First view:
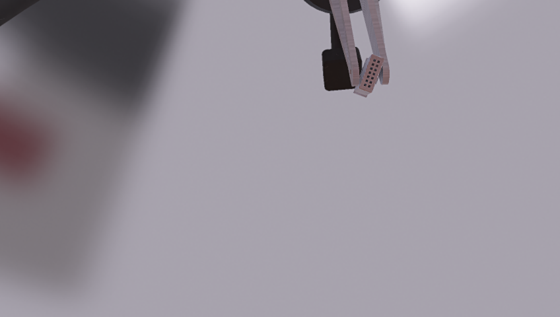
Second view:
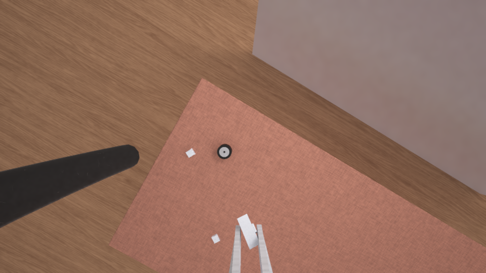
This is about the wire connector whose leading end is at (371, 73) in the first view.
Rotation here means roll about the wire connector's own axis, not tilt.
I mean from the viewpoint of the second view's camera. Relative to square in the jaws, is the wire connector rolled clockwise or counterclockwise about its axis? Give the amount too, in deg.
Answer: 23° counterclockwise
